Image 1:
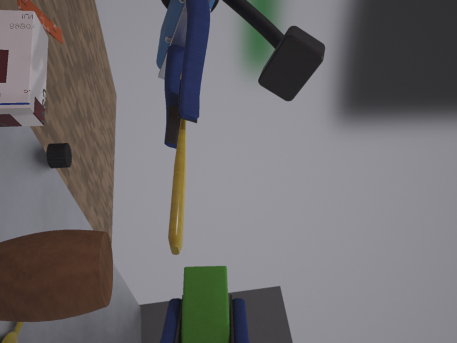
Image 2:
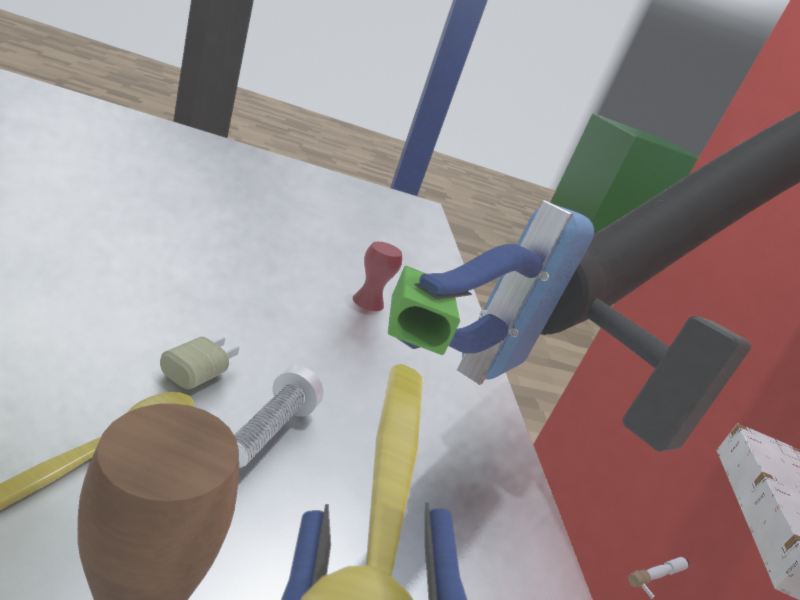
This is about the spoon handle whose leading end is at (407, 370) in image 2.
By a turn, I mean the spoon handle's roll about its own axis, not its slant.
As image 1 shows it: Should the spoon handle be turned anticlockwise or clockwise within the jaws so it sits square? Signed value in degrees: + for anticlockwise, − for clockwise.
-26
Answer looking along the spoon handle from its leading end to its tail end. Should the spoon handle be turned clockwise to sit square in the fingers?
yes
